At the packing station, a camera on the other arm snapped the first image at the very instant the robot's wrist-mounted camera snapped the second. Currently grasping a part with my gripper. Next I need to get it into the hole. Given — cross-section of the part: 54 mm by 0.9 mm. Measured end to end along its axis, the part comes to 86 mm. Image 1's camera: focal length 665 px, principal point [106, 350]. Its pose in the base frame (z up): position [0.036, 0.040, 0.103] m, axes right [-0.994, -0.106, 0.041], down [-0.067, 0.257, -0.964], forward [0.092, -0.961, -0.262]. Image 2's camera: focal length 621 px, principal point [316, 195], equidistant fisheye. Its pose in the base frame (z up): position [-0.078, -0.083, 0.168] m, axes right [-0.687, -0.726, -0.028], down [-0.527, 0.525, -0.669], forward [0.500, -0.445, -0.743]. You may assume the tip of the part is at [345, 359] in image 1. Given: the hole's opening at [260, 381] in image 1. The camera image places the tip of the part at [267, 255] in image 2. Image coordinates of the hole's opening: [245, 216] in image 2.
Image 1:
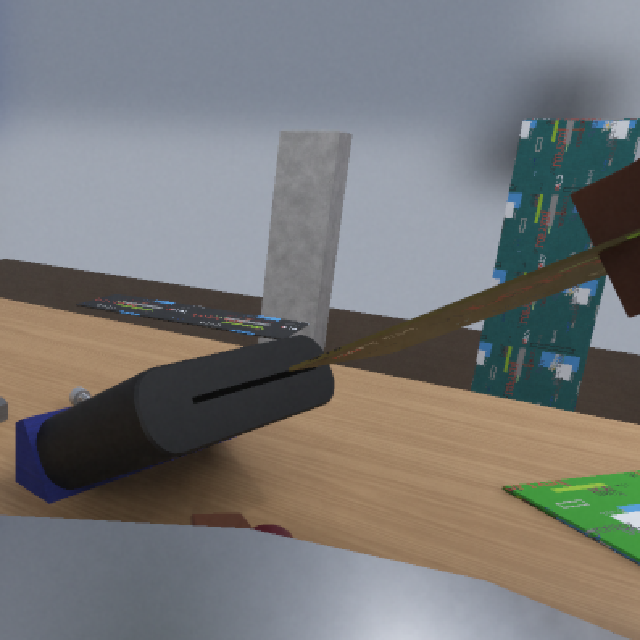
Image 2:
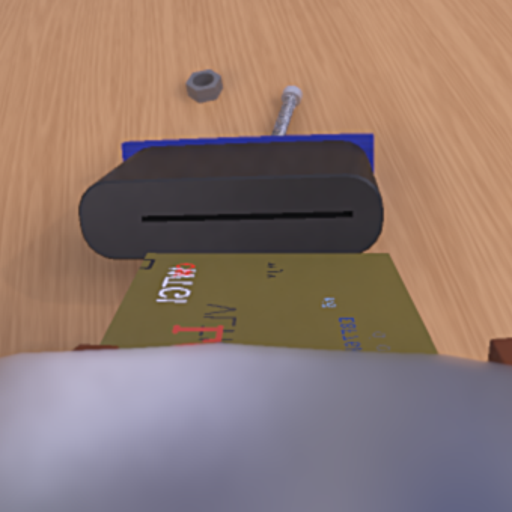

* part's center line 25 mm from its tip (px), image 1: [441, 323]
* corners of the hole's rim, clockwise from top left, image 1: [193, 397], [313, 363], [315, 368], [195, 403]
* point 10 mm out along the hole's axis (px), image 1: [288, 370]
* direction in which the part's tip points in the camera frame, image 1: [-0.63, 0.34, 0.70]
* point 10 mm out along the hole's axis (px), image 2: [240, 229]
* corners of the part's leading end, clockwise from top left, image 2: [153, 253], [382, 252], [382, 256], [153, 256]
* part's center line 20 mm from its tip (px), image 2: [267, 292]
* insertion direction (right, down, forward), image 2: [0.01, -0.27, 0.96]
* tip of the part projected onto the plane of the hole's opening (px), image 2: [274, 224]
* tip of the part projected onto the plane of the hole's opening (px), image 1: [279, 384]

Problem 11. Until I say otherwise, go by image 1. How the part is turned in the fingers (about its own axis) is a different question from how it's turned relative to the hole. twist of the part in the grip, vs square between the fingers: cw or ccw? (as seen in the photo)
cw

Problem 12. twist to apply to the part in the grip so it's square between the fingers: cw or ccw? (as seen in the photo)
ccw

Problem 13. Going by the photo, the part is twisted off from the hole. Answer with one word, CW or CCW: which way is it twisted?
CW

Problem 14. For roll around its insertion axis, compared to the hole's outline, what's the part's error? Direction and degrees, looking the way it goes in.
Clockwise 2.7°

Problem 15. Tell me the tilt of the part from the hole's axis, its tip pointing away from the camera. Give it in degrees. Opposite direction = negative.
-4.2

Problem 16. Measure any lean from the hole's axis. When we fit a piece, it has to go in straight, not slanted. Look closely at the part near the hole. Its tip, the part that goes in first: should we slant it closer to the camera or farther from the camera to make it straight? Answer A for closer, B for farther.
B

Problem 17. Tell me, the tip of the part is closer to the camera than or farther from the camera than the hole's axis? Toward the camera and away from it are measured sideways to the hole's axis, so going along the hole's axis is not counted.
farther
